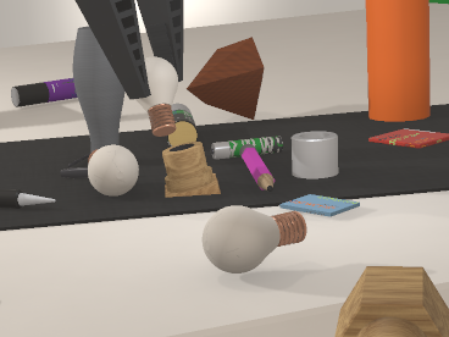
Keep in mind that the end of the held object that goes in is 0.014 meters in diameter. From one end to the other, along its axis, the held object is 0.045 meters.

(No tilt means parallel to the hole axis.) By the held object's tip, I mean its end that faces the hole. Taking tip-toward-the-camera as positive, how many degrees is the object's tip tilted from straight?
33 degrees
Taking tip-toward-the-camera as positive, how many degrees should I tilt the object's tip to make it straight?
-33 degrees
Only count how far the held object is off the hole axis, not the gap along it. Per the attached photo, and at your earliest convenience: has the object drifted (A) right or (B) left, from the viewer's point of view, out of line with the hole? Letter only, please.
B
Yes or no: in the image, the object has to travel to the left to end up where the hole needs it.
No
